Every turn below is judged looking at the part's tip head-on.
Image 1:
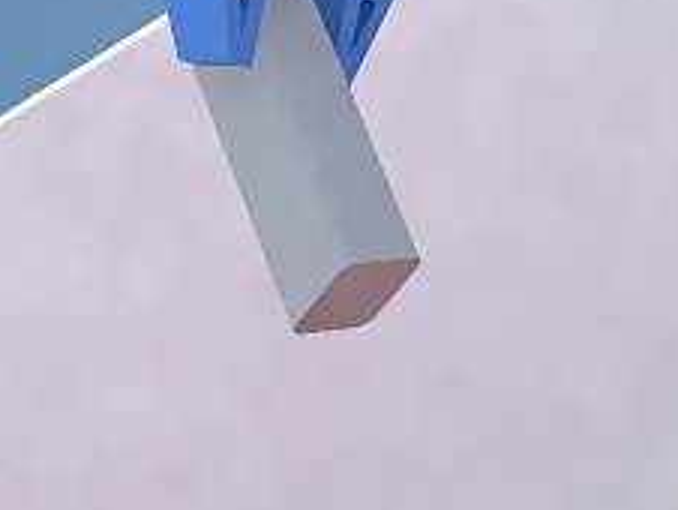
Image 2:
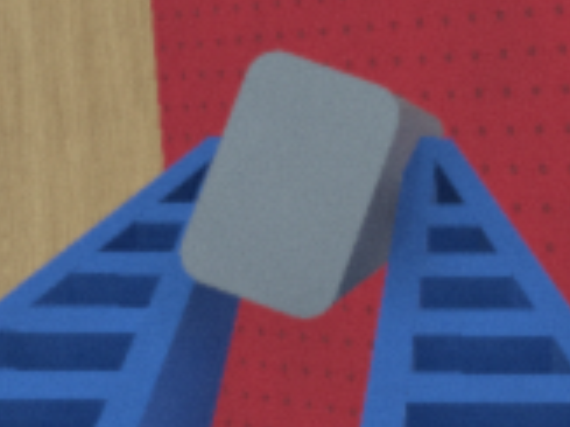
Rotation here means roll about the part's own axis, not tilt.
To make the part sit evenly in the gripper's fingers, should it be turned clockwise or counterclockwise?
Clockwise

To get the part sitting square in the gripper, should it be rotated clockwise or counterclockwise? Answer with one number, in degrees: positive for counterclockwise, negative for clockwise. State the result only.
-19
